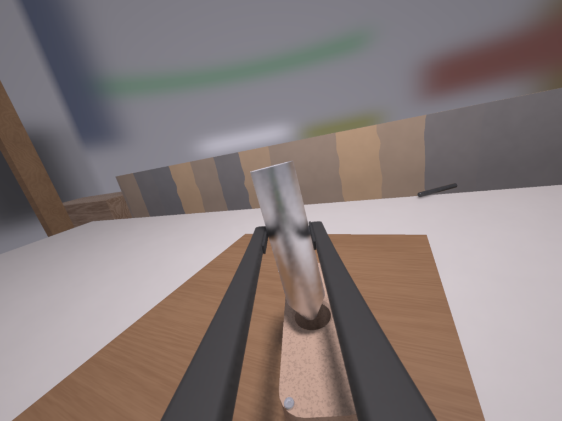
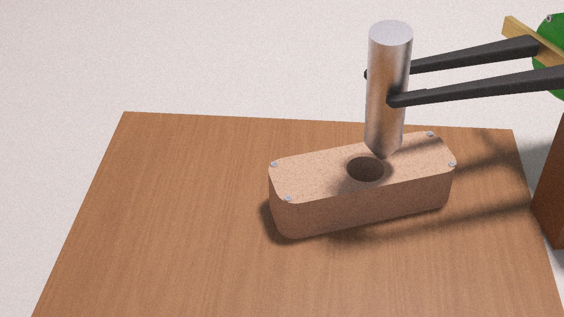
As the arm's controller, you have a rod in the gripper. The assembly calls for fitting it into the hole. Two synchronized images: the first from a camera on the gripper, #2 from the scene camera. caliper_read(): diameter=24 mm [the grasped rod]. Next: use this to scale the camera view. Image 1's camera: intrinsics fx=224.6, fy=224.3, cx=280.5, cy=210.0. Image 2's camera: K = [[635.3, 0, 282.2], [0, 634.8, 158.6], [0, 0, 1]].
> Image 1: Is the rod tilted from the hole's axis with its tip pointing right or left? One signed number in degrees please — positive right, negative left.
3

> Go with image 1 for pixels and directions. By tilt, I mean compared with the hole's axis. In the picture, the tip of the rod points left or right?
right

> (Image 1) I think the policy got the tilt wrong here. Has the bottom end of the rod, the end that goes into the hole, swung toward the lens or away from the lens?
toward

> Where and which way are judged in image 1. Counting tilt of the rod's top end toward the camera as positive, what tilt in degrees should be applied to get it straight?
4°

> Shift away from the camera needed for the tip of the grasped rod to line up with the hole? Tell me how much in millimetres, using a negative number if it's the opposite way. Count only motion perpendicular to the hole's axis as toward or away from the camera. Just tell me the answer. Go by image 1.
10
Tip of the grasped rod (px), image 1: (310, 315)
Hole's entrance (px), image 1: (312, 313)
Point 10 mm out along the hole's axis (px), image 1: (309, 301)
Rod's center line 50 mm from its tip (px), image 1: (291, 243)
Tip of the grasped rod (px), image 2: (381, 155)
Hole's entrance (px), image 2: (365, 166)
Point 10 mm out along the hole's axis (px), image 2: (366, 155)
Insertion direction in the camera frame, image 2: [0.01, 0.75, 0.67]
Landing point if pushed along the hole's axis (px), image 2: (380, 164)
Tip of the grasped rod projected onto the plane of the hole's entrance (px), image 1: (312, 325)

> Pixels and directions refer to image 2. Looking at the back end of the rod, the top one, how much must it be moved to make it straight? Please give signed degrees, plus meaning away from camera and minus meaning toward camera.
+5°
